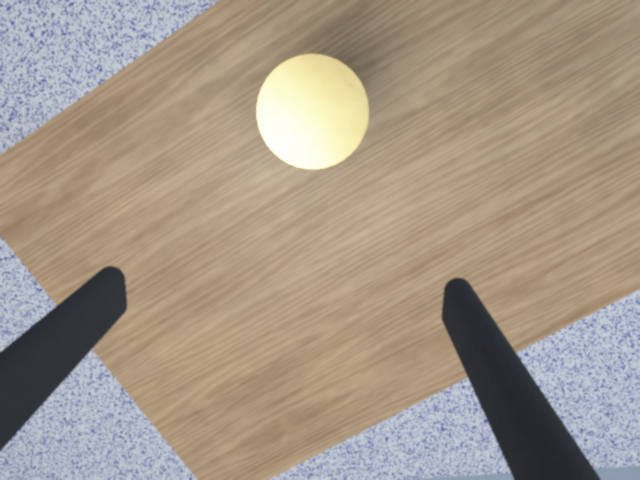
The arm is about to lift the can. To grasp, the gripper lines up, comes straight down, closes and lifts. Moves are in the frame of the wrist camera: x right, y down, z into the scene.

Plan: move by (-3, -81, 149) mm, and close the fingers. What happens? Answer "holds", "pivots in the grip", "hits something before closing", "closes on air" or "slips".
holds

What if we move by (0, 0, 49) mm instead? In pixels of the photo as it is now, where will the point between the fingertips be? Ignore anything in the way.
(294, 279)

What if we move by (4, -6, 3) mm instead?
(301, 270)

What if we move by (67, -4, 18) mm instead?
(534, 274)

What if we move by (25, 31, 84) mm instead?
(361, 351)

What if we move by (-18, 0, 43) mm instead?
(235, 281)

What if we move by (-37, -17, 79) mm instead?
(203, 228)
